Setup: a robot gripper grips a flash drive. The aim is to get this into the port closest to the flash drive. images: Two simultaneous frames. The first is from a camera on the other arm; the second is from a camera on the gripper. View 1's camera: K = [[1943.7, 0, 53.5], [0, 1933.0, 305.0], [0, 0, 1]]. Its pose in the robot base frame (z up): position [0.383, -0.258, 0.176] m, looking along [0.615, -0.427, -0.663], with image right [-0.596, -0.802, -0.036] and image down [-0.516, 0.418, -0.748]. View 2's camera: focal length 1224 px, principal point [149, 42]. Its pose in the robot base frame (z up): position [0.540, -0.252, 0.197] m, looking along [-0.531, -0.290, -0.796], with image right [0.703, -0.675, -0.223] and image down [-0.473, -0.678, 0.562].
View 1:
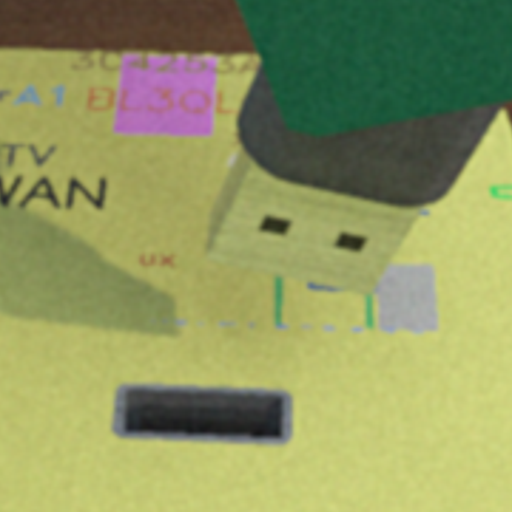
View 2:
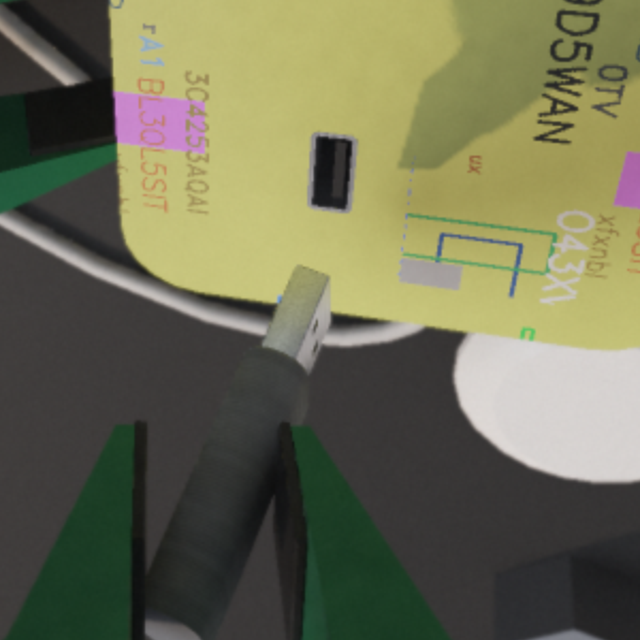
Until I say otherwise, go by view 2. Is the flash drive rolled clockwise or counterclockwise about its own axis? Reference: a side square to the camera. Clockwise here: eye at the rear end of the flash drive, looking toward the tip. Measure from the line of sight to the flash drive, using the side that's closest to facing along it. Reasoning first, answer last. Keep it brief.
Across its tip, its midline runs from [296, 287] to [330, 299]
Square to the camera, that would run from [297, 285] to [330, 300]
So it's rolled about 11° counterclockwise
So: Counterclockwise
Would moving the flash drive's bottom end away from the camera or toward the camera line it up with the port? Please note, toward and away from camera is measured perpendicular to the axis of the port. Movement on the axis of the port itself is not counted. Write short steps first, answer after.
View 2: tip at [313, 293], port at [331, 173]
View 1: tip at [289, 254], port at [202, 413]
Let g be the gap along the axis, d the offset away from view 2's camera, and s the offset to the right in view 2
s ≈ 0.2 mm
In view 2 it looks 15.1 mm out along the axis: 0.65 g + 0.76 d = 15.1
In view 1 it looks 5.8 mm across the axis (right is positive): 1.0 d + 0.09 s = 5.8
Solving: g = 16.5 mm, d = 5.8 mm
So: Toward
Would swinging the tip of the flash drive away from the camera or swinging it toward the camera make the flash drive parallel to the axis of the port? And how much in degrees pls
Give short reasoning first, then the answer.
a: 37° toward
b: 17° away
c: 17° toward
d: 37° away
If it were straight, the flash drive would be seen about 46° from end-on
It's seen about 63° from end-on
Its rear end leans 63 - 46 = 17° away from the camera, so its tip points toward the camera
So: b
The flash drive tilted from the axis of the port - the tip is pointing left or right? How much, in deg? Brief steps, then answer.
Tip at [313, 293]
30 mm back along its center line: [219, 516]
If it were straight, that would be at [280, 499]
The difference has a component of 58.9 px left
At about 9.34 px/mm, that's 58.9 / 9.34 = 6.3 mm
Its rear end leans asin(6.3 / 30) = 12° that way, so its tip points right
So: 12° right
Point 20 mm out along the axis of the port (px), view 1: [206, 209]
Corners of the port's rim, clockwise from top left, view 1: [124, 388], [284, 395], [283, 439], [119, 432]
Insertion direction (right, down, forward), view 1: [0.04, 0.75, 0.66]
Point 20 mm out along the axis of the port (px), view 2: [314, 281]
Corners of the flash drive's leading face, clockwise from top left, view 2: [295, 262], [330, 274], [330, 322], [297, 310]
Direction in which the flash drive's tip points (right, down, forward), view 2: [0.42, -0.71, 0.56]
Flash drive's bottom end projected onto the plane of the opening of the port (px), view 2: [327, 205]
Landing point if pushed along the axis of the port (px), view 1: [279, 418]
